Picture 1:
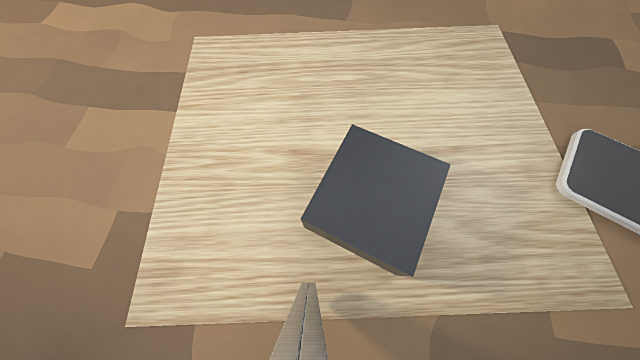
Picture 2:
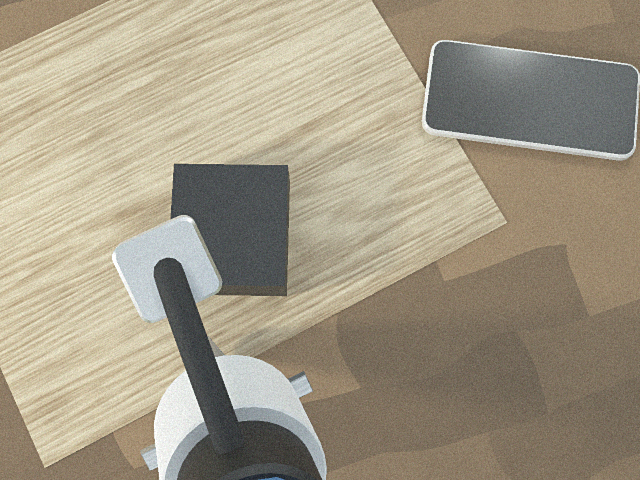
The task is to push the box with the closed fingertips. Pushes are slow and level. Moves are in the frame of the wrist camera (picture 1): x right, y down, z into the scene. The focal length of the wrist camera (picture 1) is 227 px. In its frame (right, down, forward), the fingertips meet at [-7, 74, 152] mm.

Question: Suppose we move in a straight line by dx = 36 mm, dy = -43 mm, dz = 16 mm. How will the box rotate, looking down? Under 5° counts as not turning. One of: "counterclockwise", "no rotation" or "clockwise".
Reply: no rotation

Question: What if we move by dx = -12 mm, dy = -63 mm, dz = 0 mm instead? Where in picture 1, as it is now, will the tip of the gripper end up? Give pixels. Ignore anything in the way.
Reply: [291, 197]
